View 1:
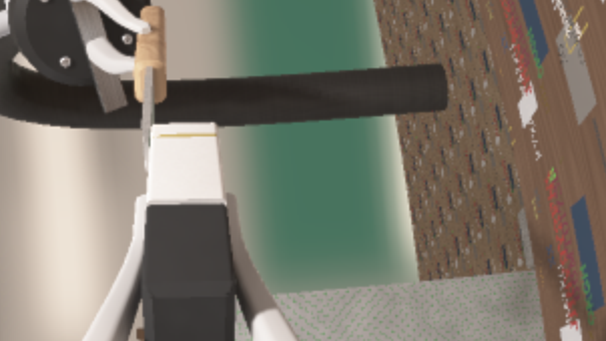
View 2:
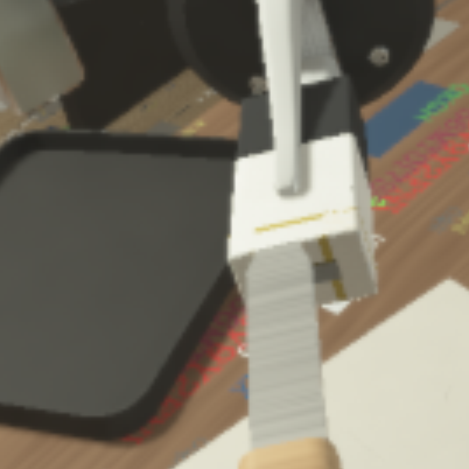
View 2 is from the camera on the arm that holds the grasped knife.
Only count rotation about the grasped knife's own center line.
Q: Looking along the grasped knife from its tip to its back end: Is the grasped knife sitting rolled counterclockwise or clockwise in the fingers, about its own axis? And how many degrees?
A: 12.0° clockwise

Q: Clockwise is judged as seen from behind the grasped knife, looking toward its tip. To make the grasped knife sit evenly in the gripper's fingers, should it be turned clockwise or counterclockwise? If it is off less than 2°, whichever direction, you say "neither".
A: clockwise

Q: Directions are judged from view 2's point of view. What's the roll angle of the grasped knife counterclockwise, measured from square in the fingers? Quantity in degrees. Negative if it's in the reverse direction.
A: +12.0

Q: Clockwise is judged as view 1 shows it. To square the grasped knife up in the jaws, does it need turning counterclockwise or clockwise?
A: counterclockwise
